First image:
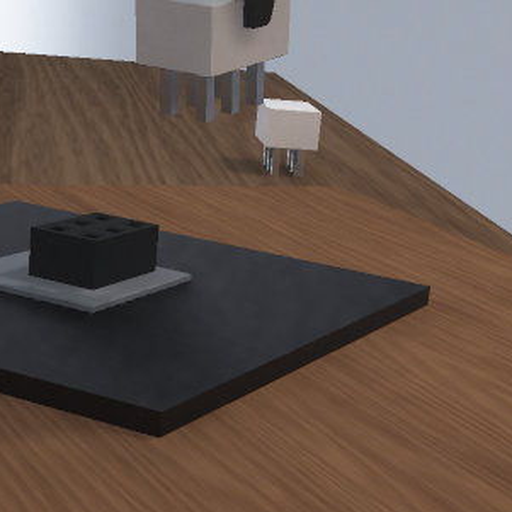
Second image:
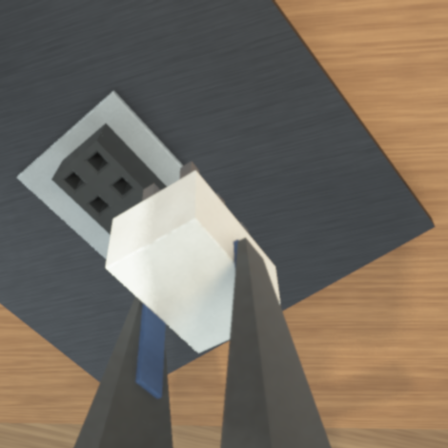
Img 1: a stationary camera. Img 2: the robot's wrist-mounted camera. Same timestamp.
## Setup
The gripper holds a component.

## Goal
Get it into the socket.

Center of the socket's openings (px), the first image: x=96, y=225
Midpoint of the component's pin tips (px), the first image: x=212, y=108
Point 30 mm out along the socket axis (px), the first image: x=102, y=126
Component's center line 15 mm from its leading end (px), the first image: x=213, y=54
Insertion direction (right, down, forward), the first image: [-0.09, 0.95, 0.31]
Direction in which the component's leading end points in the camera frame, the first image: [-0.02, 0.90, 0.43]
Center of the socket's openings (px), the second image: x=110, y=196
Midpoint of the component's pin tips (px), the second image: x=197, y=210
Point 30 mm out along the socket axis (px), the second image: x=90, y=244
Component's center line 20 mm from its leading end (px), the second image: x=197, y=259
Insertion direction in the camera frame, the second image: [0.09, -0.61, 0.78]
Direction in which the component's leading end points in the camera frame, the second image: [0.00, -0.70, 0.72]
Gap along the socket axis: 41.4 mm
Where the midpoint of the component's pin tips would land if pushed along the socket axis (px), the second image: x=209, y=144
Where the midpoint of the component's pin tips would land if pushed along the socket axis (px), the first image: x=199, y=253

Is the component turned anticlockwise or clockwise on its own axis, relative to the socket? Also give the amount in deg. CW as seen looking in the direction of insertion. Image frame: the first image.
6° clockwise

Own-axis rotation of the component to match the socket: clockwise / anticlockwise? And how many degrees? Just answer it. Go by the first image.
6° anticlockwise

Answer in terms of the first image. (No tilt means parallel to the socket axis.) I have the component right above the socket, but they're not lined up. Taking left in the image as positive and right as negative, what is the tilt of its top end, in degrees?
4°

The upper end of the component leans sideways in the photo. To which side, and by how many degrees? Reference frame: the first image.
Left, 4°

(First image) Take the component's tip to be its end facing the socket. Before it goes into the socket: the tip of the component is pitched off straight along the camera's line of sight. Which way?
Away from the lens

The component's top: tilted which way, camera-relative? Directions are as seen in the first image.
Toward the camera.

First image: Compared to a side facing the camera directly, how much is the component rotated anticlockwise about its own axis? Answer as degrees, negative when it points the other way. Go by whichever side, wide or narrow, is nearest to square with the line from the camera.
-36

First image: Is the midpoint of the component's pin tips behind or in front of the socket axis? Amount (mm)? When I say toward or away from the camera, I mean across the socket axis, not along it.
26.2 mm in front

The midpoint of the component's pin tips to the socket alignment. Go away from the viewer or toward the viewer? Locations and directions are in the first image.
Away
